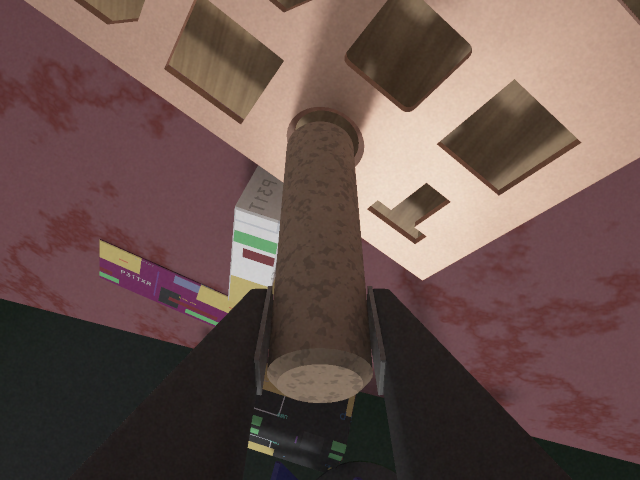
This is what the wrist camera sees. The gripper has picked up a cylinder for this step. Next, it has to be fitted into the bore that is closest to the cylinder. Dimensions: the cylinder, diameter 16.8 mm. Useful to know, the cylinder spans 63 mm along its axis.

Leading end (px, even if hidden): [319, 146]
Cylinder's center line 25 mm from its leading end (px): [319, 215]
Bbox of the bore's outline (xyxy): [292, 113, 357, 170]
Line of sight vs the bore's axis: 36°
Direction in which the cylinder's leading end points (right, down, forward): [0.00, -0.73, 0.68]
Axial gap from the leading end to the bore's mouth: 1.8 mm
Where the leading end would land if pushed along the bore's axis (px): [321, 143]
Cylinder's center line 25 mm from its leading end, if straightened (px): [291, 212]
